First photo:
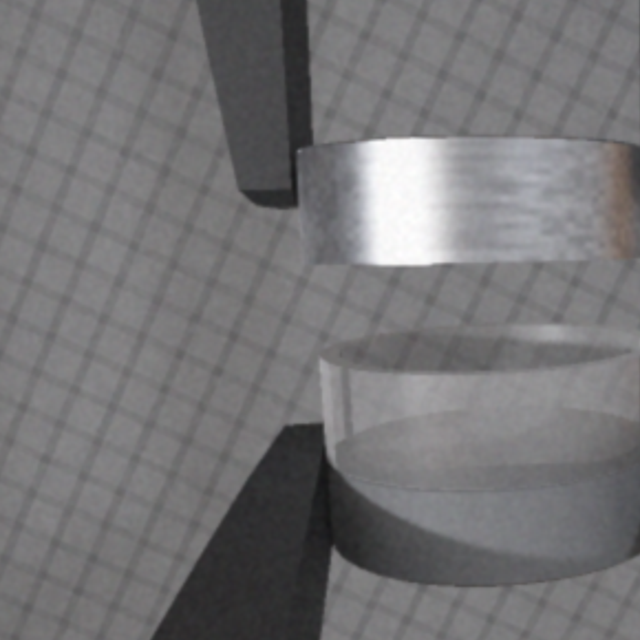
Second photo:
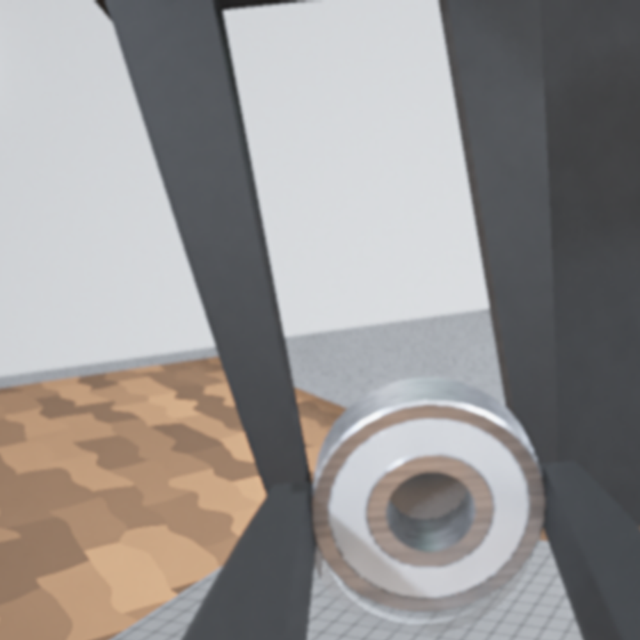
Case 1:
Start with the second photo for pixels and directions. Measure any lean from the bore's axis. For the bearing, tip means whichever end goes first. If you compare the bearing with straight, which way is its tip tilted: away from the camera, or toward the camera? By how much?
Toward the camera, 4 degrees

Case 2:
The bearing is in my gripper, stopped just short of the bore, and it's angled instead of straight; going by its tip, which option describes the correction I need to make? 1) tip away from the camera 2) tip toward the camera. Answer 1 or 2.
1

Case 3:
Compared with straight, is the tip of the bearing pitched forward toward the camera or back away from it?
The tip is pitched forward toward the camera.

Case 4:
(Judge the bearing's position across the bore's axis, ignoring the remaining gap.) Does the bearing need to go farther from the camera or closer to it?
Farther from the camera, by 15 mm.
